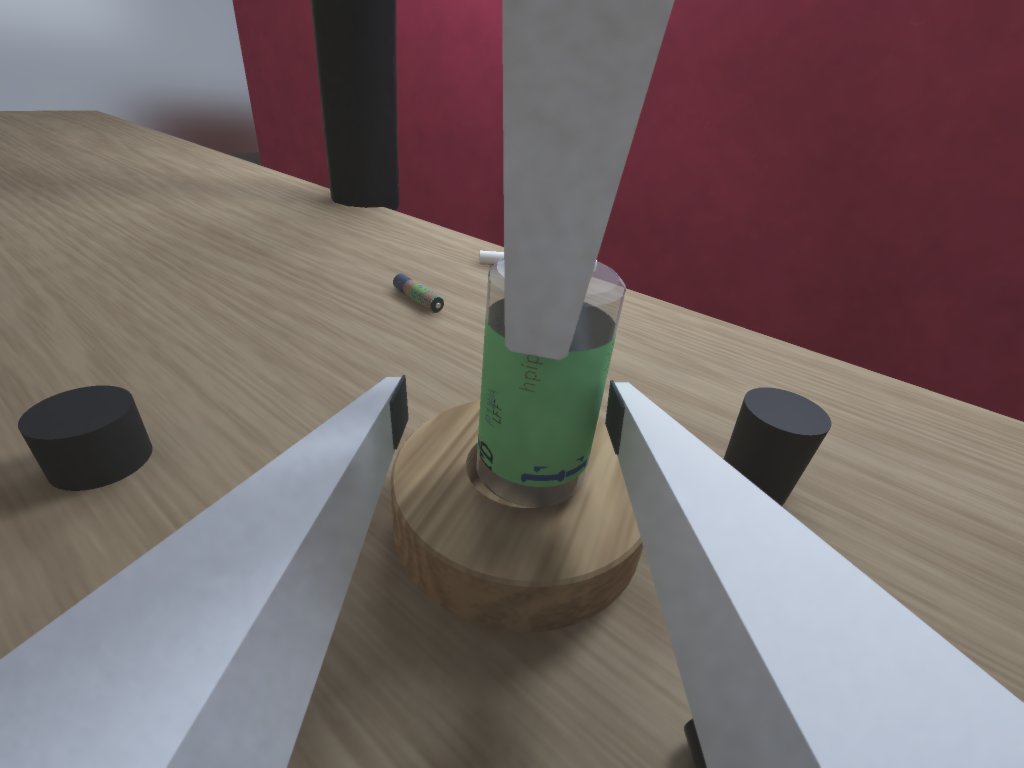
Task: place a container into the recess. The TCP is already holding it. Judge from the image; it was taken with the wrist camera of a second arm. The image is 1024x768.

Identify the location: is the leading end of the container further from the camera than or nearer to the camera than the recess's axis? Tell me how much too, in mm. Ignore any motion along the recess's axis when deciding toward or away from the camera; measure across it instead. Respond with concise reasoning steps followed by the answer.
Bottom at (530, 471), recess at (522, 465)
Gap along the axis ≈ 1.6 mm
Pushed straight in, it lands at (529, 475)
Its miss has a component of 8.4 px nearer to the camera
Scale that way ≈ 2.09 px/mm
Offset = 8.4 / 2.09 = 4.0 mm
Answer: nearer, 4.0 mm
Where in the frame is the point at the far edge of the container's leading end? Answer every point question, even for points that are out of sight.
(533, 441)
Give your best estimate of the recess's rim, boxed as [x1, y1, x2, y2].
[465, 430, 578, 508]
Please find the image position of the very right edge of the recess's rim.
(578, 473)
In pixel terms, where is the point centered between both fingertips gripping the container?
(544, 320)
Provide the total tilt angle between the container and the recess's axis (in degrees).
0 degrees
